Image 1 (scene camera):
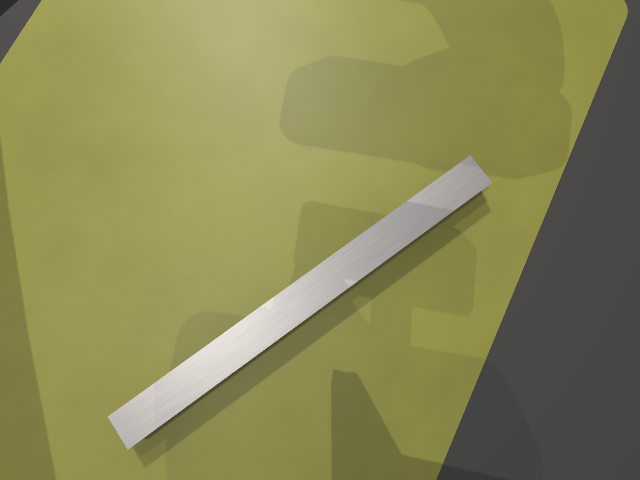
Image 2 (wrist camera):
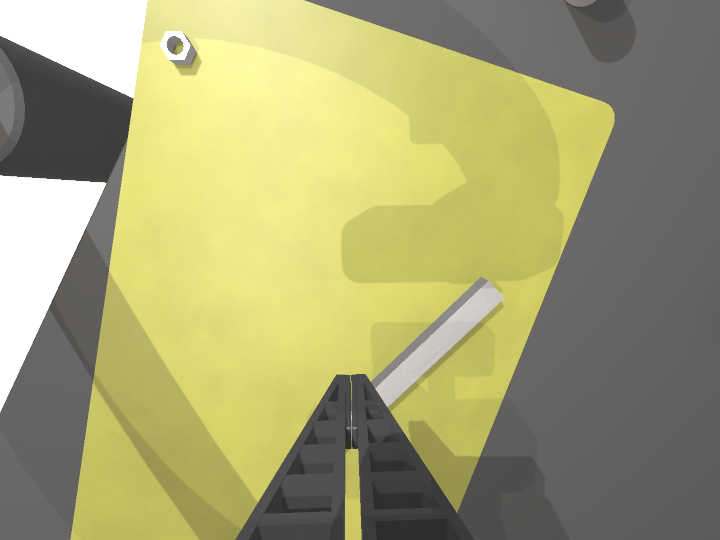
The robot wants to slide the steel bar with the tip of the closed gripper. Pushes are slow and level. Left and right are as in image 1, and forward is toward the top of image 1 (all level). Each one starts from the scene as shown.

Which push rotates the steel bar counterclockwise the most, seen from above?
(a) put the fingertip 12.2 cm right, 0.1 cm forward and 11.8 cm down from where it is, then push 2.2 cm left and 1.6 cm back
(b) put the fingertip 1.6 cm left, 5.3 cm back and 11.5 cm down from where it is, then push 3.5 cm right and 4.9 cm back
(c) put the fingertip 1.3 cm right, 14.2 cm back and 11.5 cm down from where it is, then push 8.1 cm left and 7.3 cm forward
(b)
